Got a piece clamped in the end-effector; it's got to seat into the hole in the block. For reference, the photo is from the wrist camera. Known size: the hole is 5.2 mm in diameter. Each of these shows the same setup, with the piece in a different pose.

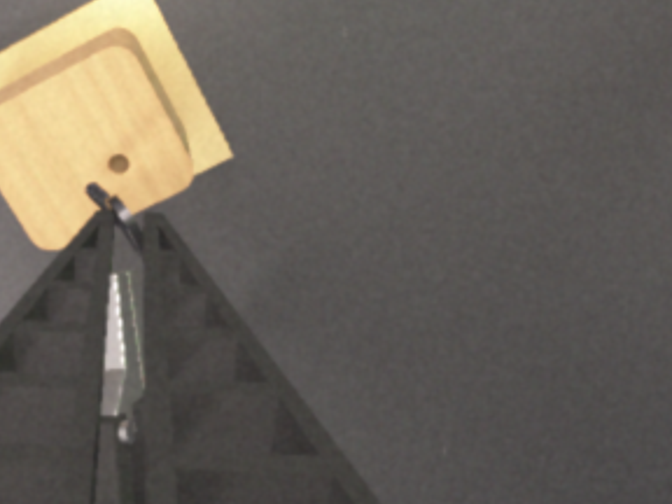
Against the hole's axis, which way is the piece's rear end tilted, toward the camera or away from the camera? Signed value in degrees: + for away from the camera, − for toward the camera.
-7.4

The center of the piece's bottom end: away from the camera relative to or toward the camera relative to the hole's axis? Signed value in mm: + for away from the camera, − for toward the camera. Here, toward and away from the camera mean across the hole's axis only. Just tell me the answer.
6.0

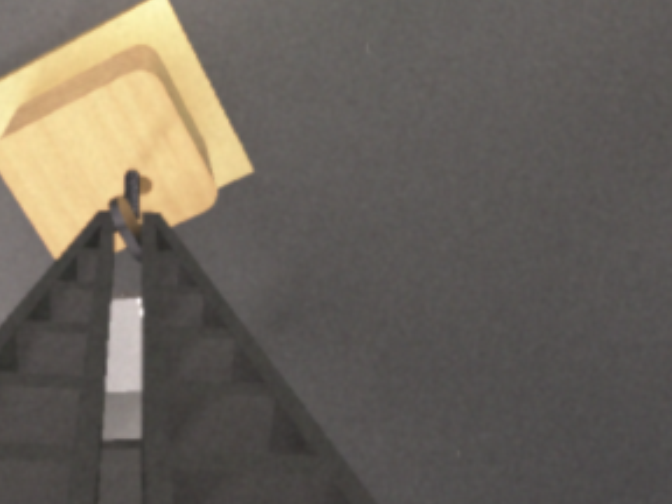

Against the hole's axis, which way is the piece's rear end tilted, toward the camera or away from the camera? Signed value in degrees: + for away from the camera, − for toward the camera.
0.0

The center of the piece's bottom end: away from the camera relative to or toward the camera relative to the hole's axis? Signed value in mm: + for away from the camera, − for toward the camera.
-3.0

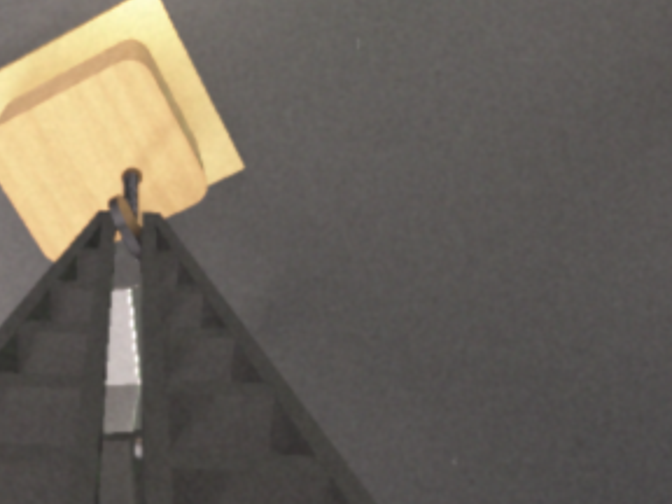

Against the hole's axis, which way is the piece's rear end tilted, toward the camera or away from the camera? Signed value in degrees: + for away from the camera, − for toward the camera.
-0.1

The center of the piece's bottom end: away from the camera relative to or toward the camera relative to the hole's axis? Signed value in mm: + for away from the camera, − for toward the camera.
0.4

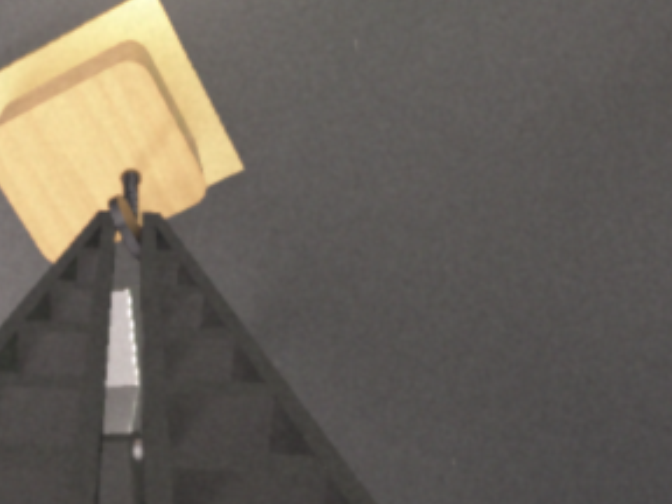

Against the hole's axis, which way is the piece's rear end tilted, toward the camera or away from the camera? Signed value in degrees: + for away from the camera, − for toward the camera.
0.0

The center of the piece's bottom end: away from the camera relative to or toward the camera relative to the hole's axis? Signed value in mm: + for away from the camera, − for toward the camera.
0.0

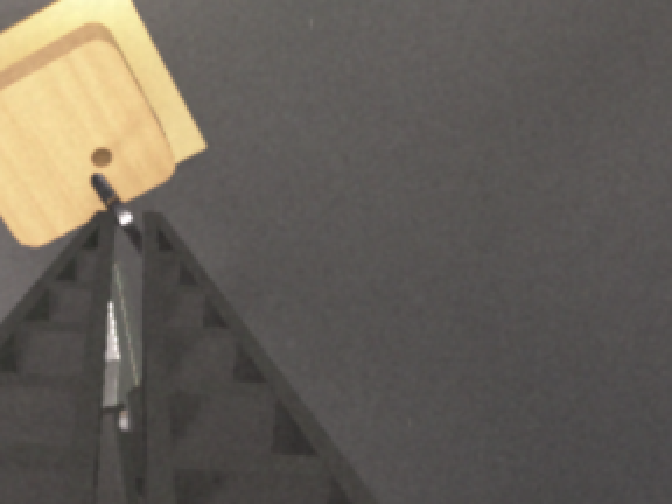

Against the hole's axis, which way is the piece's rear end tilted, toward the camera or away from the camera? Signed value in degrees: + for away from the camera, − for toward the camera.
1.6

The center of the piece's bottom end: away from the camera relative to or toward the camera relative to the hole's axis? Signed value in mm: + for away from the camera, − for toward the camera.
3.9

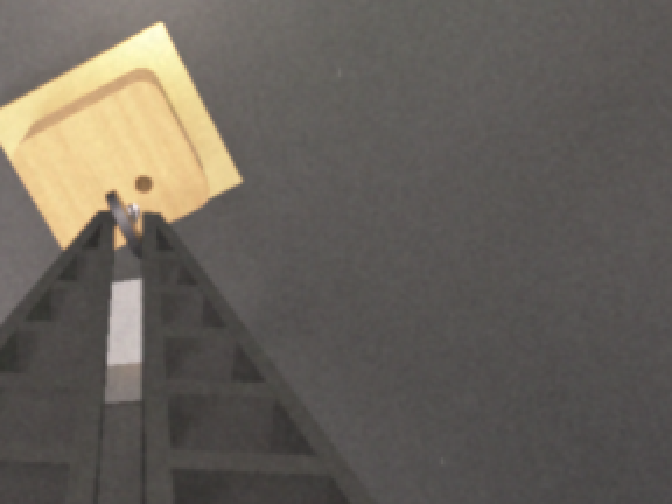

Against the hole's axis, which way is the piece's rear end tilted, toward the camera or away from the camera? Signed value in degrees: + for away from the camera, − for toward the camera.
-13.9

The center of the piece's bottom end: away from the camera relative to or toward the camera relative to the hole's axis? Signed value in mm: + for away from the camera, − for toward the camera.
-0.7

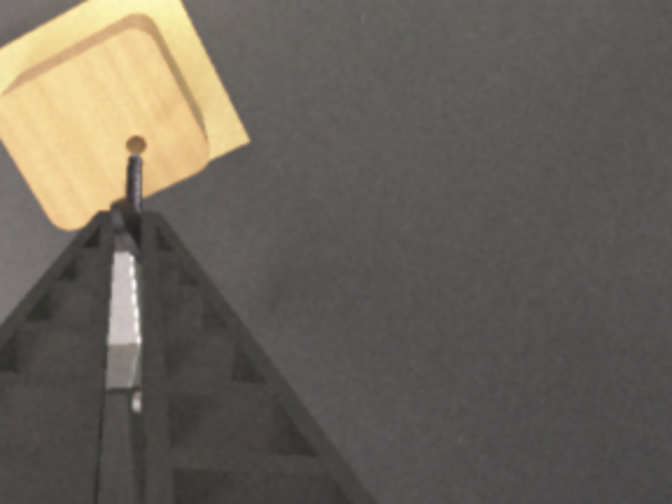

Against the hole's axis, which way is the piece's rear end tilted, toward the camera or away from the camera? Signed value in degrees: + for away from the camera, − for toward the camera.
11.3

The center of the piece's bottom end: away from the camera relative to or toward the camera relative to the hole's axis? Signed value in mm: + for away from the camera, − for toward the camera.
1.3
